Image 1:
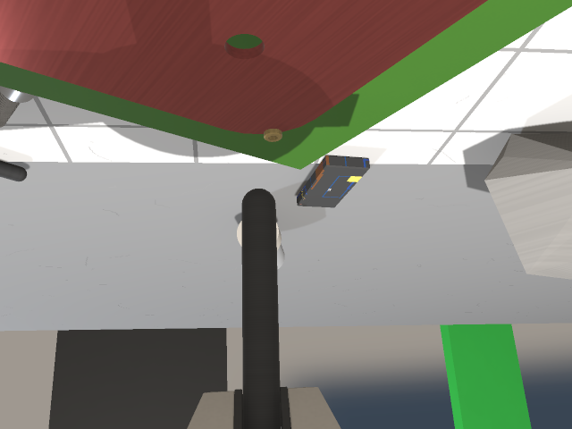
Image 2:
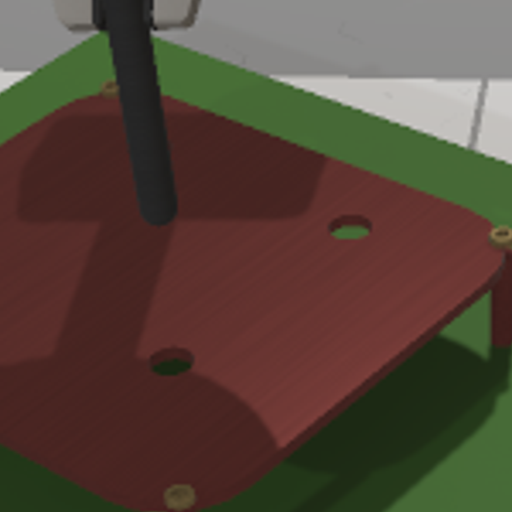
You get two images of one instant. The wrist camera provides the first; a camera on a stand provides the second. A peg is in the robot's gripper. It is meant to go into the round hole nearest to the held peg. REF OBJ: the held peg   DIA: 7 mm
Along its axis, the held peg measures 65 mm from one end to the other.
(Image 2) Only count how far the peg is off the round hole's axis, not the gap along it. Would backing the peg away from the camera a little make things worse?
No
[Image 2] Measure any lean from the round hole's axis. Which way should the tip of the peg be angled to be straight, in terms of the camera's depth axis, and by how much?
Toward the camera, 5°
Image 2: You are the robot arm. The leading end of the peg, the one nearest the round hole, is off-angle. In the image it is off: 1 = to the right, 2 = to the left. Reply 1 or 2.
1
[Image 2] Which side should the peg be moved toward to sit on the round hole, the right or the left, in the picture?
left
